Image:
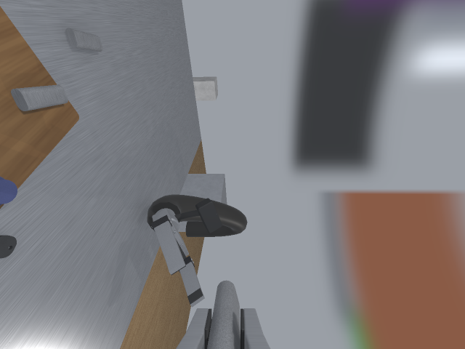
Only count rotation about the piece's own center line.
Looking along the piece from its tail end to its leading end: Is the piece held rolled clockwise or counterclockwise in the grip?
counterclockwise
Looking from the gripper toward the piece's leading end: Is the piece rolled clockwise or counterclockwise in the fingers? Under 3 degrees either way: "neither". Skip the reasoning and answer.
counterclockwise
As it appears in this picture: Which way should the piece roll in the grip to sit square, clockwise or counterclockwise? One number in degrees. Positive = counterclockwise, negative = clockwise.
-15
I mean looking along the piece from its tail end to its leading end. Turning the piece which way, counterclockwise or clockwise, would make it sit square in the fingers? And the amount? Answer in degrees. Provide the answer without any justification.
clockwise, 15 degrees
